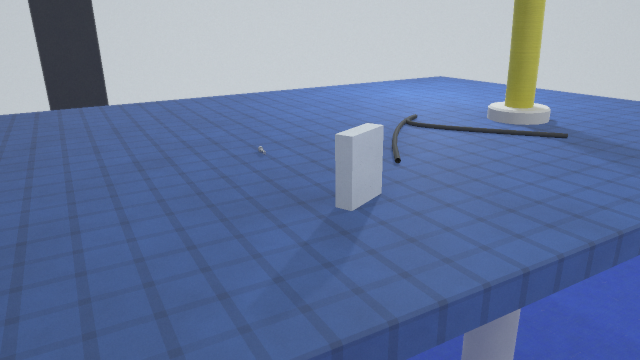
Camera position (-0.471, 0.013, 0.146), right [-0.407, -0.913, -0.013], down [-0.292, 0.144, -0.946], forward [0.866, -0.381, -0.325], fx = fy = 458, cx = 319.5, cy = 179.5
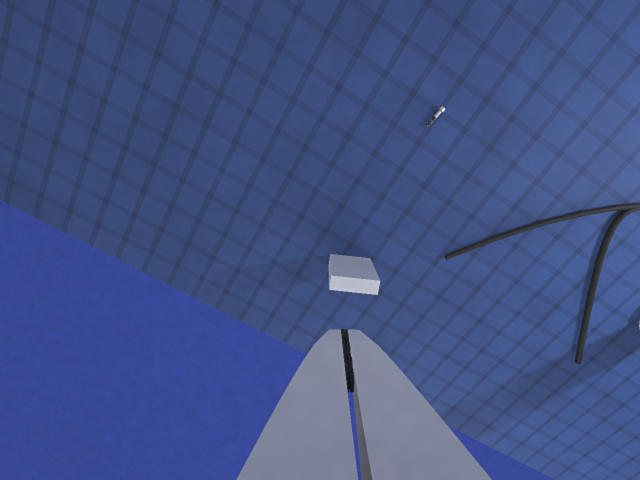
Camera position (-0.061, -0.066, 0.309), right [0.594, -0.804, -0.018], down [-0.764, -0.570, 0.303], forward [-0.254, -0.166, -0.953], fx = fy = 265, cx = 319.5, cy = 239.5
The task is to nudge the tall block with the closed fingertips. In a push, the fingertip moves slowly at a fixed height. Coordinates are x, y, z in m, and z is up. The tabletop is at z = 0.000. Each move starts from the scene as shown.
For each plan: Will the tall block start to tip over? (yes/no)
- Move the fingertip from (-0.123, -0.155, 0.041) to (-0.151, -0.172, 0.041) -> yes
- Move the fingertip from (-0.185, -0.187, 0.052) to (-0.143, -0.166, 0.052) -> yes
